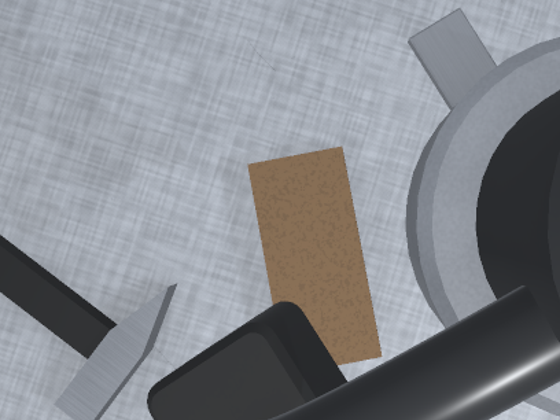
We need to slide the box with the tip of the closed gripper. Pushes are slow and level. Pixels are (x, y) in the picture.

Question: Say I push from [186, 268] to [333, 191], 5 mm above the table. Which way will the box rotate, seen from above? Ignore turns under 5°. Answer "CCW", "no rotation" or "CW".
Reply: CW
